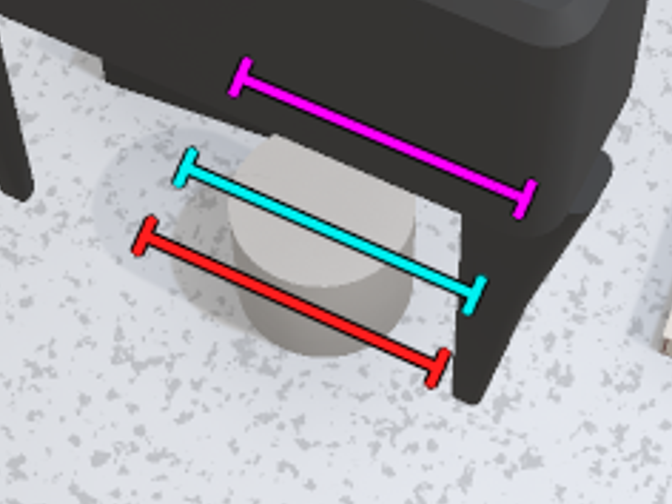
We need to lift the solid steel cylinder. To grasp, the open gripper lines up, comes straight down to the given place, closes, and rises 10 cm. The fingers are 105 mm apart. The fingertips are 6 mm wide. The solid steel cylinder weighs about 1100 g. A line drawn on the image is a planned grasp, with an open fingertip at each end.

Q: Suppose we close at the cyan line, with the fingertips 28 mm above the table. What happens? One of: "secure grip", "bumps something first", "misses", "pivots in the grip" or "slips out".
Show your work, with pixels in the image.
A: Open fingertips: (185, 167) and (474, 295)
Way in: clear.
The fingers overlap it by 22 mm from their tips.
Width at the pads: 58 mm
Once gripped, the pads press on it about 5° from head-on.
Weight: about 1100 g
Center of mass: (323, 241), 4 mm horizontally from the middle of where it's gripped
The pads can hold that.
Answer: secure grip
